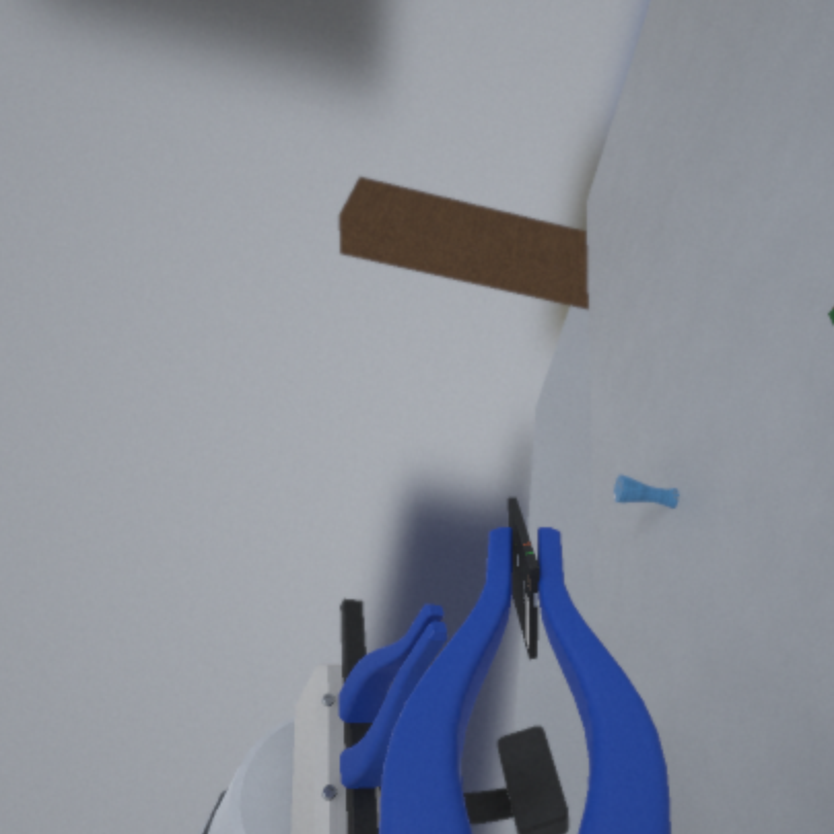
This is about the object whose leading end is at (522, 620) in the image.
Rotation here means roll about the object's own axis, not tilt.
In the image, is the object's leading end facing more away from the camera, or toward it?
Away
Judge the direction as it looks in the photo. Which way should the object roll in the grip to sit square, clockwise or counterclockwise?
Clockwise
